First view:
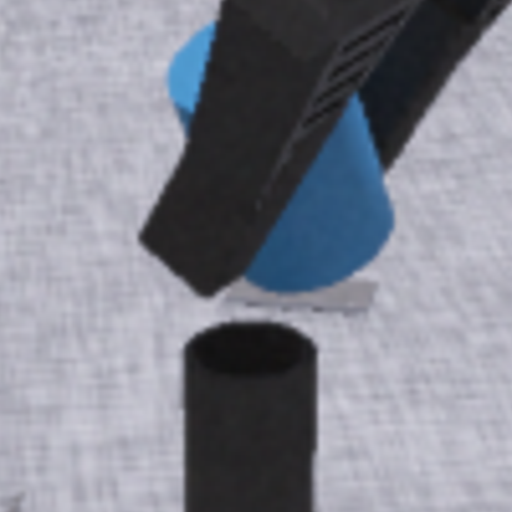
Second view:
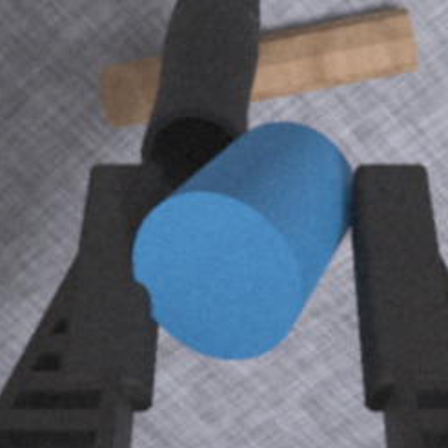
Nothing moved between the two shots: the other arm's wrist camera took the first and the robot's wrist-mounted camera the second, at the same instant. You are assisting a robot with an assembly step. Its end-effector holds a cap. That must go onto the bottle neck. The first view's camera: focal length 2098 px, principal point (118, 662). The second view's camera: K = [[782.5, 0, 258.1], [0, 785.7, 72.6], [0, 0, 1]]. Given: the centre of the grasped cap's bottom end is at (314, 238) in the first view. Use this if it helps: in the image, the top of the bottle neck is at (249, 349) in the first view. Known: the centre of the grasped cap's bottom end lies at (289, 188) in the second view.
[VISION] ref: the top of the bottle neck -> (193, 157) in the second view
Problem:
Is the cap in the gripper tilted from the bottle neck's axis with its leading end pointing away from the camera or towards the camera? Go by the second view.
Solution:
Away
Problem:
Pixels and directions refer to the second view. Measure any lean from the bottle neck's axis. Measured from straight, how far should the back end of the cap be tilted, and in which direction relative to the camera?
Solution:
6°, away from the camera
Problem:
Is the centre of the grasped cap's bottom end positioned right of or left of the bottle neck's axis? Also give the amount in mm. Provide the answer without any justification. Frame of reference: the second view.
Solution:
Right, 14.9 mm
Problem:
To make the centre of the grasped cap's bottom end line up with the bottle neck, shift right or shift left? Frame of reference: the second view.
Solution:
Left
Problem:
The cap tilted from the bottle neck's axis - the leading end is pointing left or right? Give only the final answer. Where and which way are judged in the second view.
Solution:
Right
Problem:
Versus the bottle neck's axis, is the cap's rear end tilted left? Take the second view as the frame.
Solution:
Yes
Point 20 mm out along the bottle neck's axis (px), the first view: (249, 201)
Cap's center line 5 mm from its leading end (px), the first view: (303, 208)
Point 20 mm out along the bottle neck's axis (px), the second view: (182, 226)
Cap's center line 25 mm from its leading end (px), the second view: (224, 265)
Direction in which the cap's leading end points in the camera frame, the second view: [0.34, -0.23, 0.91]
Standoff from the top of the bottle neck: 9.3 mm
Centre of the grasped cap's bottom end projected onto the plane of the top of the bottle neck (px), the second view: (286, 159)
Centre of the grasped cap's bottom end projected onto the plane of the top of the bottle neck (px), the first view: (313, 304)
